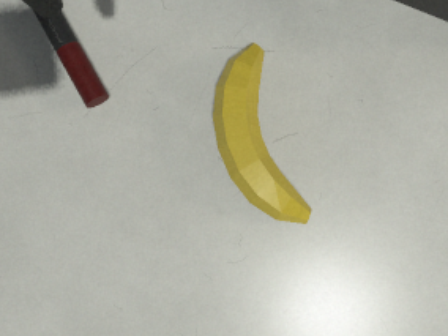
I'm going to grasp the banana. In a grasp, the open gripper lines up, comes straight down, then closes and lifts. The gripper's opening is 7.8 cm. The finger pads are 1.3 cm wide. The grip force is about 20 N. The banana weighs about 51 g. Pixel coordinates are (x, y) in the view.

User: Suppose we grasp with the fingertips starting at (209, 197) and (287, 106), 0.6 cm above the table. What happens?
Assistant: It's held firmly, and lifts cleanly.
